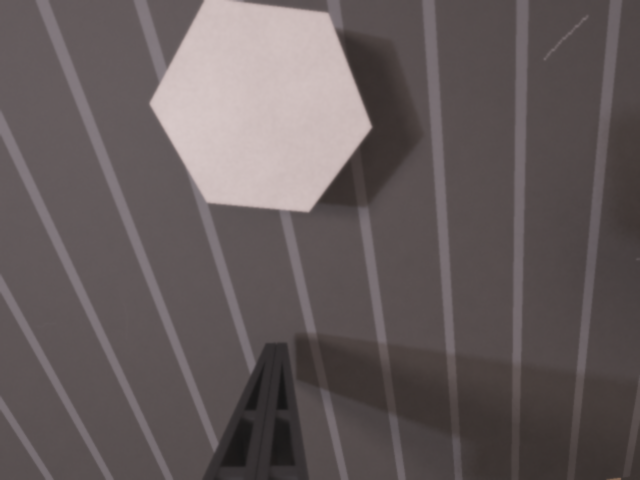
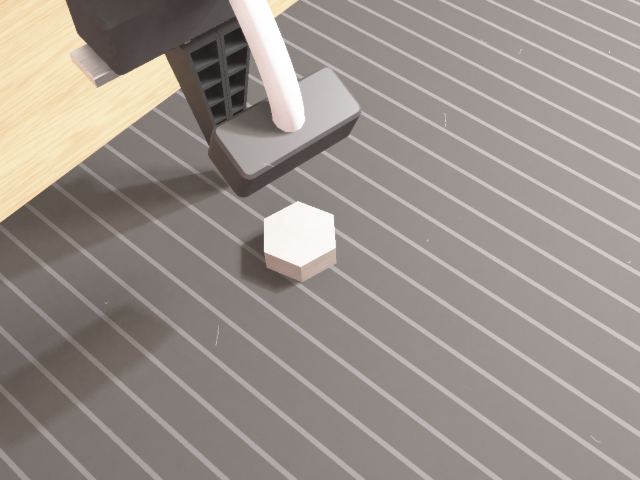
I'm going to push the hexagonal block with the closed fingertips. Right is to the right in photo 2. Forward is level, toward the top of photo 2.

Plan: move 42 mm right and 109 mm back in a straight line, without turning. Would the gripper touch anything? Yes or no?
Yes
